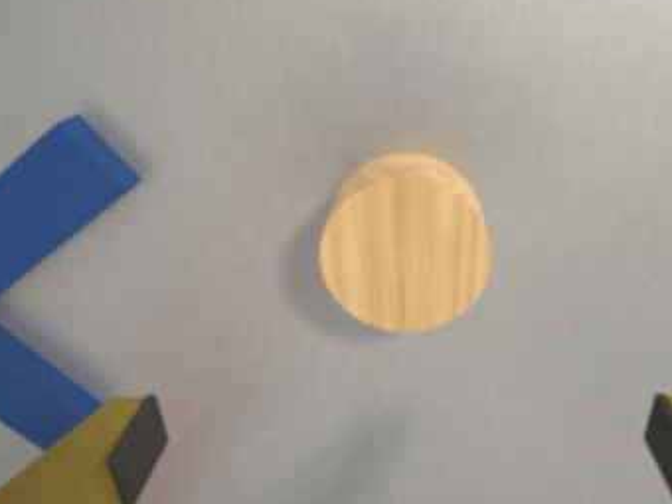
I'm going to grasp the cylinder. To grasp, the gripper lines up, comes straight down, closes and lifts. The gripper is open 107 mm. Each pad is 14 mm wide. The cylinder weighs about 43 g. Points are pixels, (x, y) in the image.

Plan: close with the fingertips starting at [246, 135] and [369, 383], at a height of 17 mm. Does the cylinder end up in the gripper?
No
